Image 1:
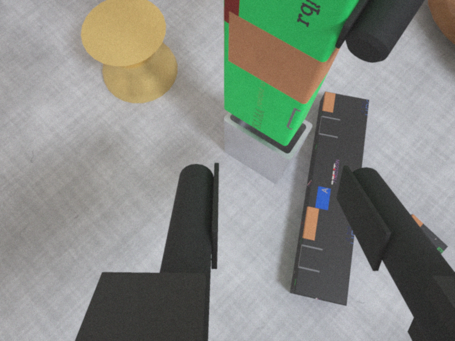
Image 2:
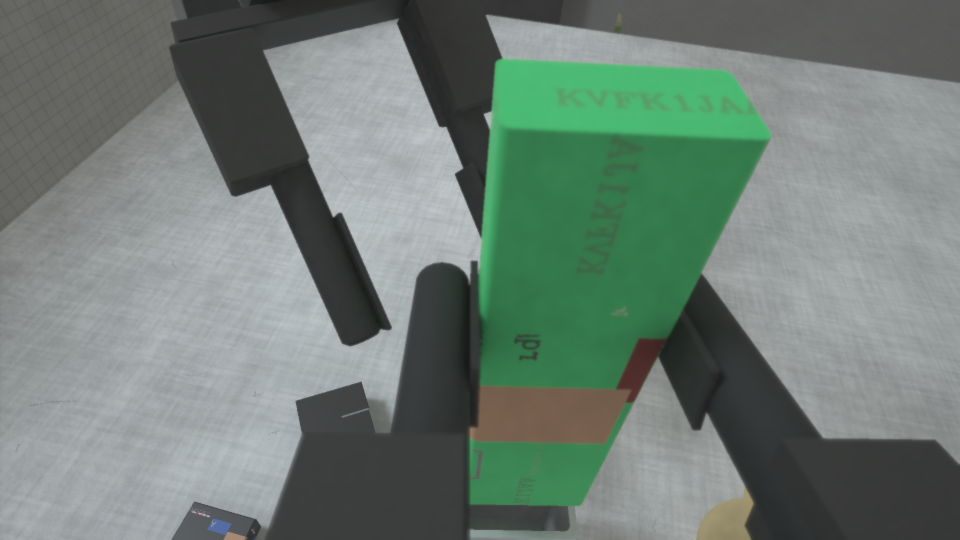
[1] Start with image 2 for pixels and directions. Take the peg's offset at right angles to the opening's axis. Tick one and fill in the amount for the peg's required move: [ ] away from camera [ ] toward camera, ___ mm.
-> Toward camera, 3.7 mm
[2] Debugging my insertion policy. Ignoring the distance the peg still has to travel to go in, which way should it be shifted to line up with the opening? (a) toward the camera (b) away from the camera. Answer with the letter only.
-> a
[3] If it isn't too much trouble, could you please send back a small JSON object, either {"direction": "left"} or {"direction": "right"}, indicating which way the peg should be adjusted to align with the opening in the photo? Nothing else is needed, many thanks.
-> {"direction": "left"}
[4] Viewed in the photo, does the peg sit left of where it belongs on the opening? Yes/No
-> No
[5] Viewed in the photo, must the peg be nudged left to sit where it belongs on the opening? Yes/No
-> Yes
